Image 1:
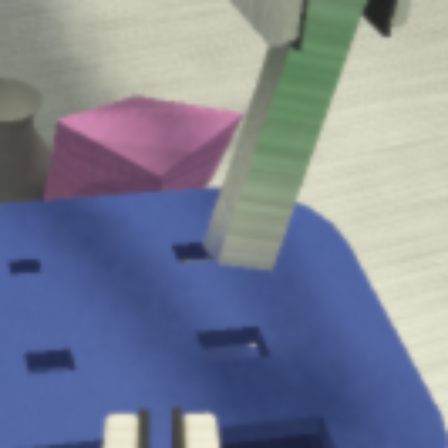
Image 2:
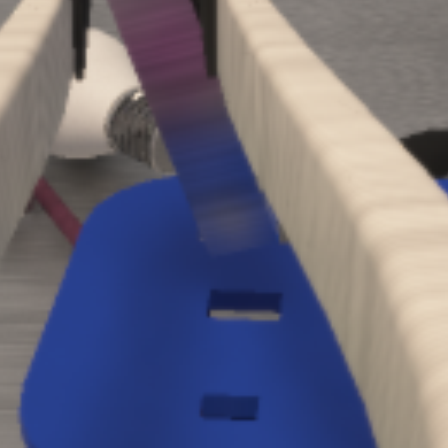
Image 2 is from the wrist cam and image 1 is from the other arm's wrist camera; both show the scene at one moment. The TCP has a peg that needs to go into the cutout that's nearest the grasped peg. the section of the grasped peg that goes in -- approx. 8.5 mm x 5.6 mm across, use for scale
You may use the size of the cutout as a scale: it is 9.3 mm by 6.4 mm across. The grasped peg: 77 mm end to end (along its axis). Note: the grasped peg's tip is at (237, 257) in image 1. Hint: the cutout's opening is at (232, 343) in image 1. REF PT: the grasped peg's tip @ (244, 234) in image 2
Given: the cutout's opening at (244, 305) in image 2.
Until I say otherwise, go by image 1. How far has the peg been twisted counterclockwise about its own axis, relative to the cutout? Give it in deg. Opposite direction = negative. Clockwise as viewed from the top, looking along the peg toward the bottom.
+4

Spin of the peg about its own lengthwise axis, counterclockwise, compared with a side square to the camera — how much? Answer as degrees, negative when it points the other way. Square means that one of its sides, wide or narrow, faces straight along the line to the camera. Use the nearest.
+30

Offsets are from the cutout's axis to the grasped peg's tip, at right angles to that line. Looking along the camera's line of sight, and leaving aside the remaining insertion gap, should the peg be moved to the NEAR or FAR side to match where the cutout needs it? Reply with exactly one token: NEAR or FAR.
NEAR

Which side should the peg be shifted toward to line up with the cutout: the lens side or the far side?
the lens side

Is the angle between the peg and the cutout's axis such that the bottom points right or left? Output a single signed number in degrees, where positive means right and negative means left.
-10

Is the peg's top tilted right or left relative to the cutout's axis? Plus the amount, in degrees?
right, 10°

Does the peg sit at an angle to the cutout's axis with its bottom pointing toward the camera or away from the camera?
toward

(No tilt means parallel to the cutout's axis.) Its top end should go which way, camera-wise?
Toward the camera.

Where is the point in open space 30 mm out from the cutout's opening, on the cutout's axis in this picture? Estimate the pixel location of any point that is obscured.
(257, 169)

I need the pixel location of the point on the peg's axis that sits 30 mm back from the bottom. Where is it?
(306, 55)

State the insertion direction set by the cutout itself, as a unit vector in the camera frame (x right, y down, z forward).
[-0.06, 0.81, 0.58]

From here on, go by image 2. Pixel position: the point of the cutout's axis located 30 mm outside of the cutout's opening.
(248, 100)

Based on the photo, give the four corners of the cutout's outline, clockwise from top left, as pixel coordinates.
(211, 289), (282, 293), (279, 320), (205, 317)

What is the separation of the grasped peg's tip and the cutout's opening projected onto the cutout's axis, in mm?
13 mm

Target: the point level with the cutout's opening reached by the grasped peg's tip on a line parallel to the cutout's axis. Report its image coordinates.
(242, 319)

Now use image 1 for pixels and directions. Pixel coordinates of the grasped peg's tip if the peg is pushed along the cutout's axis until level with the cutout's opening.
(227, 329)
